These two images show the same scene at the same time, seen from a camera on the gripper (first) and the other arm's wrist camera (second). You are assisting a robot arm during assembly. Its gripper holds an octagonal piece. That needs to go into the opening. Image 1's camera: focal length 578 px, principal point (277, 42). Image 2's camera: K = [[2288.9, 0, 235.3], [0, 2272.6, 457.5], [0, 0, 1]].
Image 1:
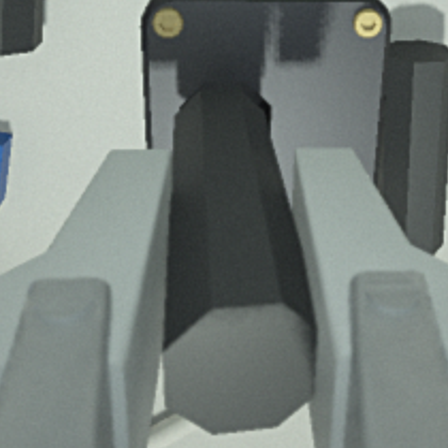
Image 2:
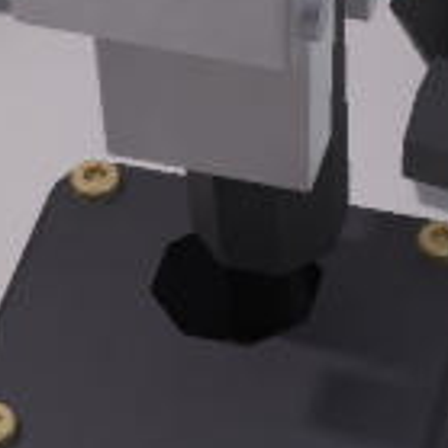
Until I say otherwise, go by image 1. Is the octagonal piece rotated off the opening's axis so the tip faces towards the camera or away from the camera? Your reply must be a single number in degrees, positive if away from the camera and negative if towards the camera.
-1.5

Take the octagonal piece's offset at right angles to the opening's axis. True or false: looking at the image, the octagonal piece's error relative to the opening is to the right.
False

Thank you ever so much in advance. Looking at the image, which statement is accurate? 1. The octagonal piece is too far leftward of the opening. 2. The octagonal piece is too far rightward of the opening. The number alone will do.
1

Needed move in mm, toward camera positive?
-3.7 mm

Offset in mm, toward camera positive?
3.7 mm
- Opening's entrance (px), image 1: (225, 123)
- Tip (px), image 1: (219, 130)
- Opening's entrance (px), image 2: (236, 281)
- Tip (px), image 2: (270, 215)
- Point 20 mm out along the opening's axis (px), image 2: (233, 154)
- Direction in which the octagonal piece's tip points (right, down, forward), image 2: [0.06, 0.57, 0.82]
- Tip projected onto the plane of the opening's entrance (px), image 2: (271, 279)
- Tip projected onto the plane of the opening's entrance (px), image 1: (220, 106)
